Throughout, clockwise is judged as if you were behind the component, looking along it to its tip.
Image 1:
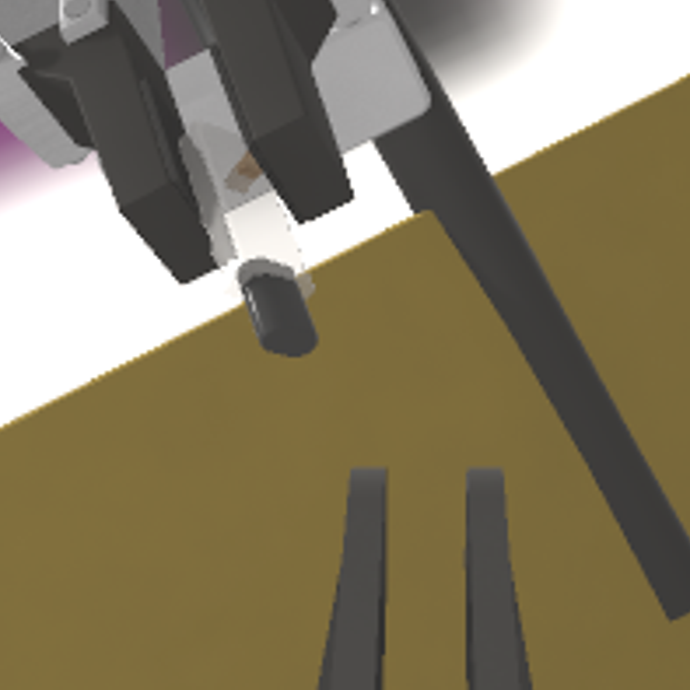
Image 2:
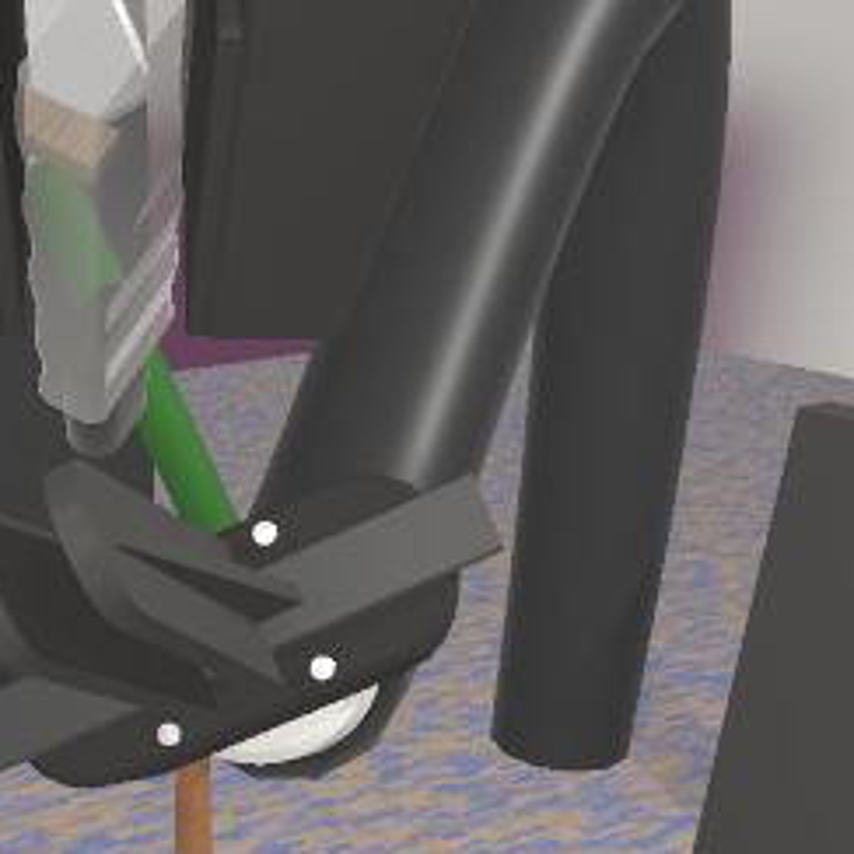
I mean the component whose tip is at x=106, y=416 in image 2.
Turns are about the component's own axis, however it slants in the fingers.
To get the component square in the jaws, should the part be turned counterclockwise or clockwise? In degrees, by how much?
31° counterclockwise
